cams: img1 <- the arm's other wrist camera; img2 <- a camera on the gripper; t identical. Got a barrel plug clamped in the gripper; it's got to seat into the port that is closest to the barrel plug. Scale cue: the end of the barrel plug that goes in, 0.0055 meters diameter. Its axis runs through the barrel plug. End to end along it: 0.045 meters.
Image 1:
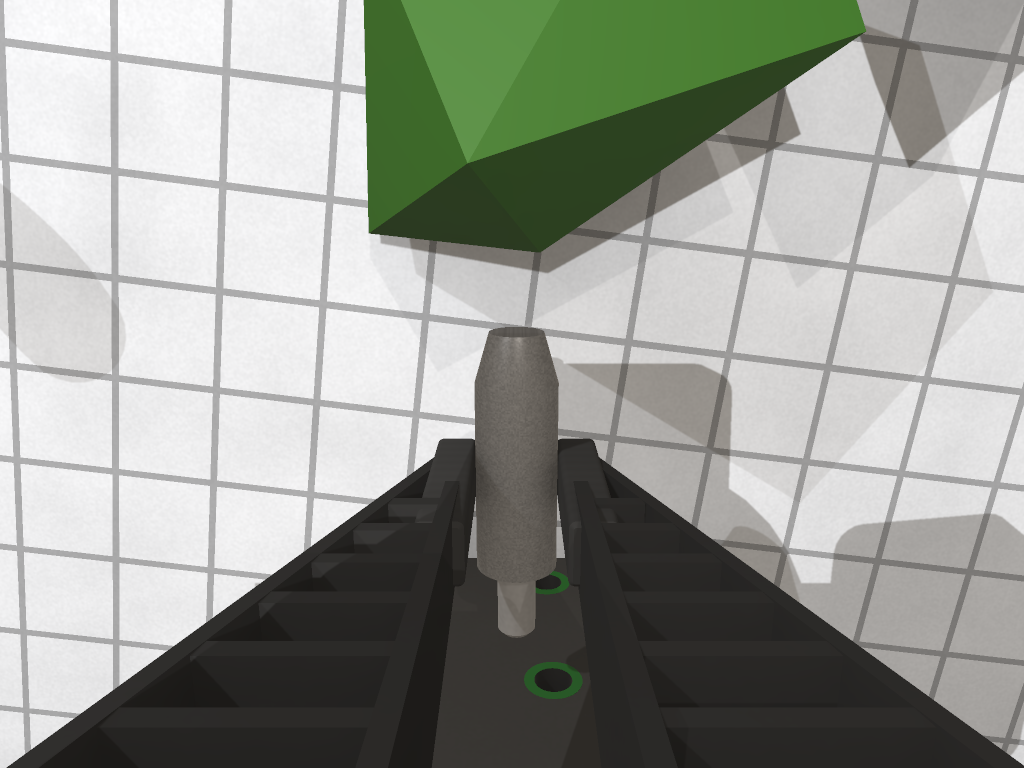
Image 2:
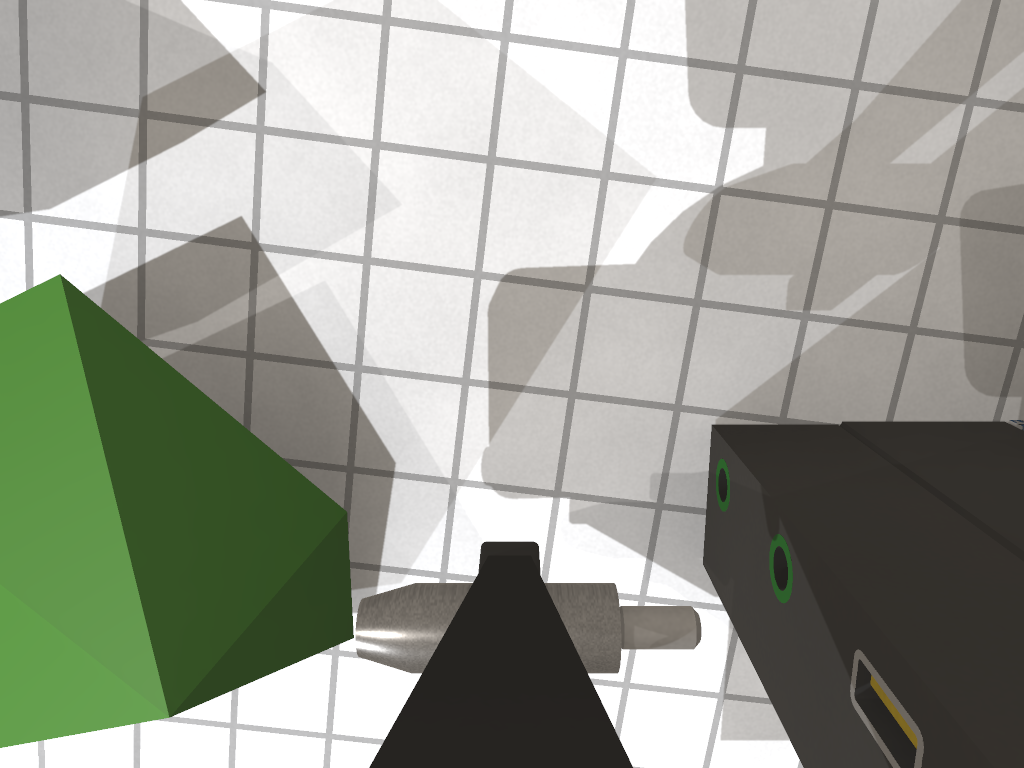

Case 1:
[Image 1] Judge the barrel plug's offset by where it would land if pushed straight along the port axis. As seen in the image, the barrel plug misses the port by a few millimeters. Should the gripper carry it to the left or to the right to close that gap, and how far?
To the right, 6 mm
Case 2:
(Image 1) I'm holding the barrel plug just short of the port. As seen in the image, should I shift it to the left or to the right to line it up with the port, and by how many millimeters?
To the right, 6 mm
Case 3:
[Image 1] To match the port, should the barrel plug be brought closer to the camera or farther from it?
Farther
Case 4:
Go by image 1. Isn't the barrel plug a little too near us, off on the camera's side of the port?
Yes
